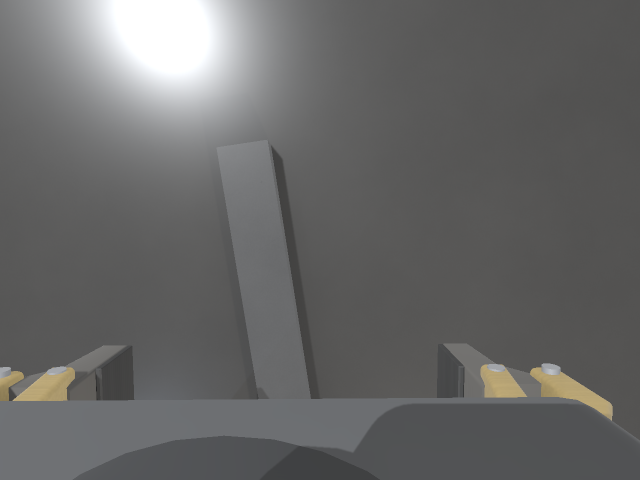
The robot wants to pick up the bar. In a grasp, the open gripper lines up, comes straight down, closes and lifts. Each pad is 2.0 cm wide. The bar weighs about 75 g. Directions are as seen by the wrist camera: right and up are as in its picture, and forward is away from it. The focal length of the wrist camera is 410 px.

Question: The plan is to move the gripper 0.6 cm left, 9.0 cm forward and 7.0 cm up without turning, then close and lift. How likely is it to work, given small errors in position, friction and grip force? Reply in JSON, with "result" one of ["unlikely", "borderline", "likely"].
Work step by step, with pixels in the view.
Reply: Open fingertips: [196, 198] and [381, 198]
Their height above the table: 0.3 cm
Way in: clear.
The fingers overlap it by 1.3 cm from their tips.
Width at the pads: 2.7 cm
Once gripped, the pads press on it head-on.
Weight: about 75 g
Center of mass: [271, 312], 6.5 cm horizontally from the middle of where it's gripped
The pads can hold that.
Answer: {"result": "likely"}
